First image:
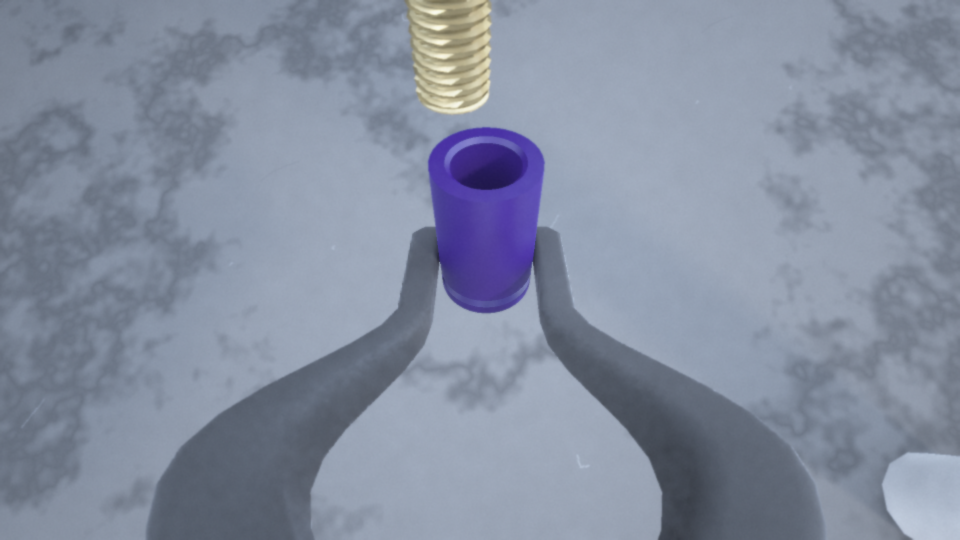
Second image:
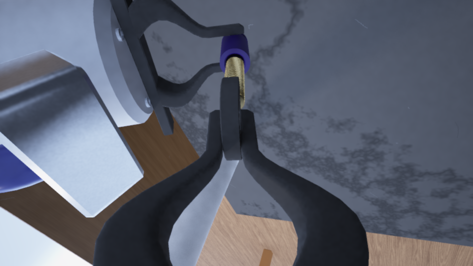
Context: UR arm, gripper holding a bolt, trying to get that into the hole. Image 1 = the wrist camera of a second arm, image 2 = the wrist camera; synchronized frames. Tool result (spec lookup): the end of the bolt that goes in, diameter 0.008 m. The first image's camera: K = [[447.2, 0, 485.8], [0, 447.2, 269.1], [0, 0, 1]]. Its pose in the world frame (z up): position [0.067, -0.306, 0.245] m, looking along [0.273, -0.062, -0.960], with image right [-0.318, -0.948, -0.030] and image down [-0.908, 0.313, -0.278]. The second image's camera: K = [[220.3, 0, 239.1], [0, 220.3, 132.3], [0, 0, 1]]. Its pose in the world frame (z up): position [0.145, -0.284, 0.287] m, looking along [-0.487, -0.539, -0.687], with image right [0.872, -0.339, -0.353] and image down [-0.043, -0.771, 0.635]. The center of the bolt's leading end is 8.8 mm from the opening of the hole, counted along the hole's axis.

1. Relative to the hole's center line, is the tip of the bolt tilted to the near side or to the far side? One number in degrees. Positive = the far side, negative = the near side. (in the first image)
2
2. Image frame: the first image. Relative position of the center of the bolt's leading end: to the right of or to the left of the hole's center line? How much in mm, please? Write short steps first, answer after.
Tip at (453, 94), hole at (486, 161)
Gap along the axis ≈ 8.8 mm
Pushed straight in, it lands at (457, 160)
Its miss has a component of 28.6 px left
Scale that way ≈ 8.09 px/mm
Offset = 28.6 / 8.09 = 3.5 mm
Answer: 3.5 mm left
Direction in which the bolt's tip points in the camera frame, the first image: [-0.01, 0.59, 0.80]
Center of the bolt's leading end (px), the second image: (234, 65)
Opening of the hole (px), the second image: (235, 63)
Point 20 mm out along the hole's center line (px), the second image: (235, 86)
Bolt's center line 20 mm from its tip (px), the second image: (233, 91)
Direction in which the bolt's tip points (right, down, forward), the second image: [0.00, -0.70, 0.72]
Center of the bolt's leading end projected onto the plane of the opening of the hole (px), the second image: (234, 56)
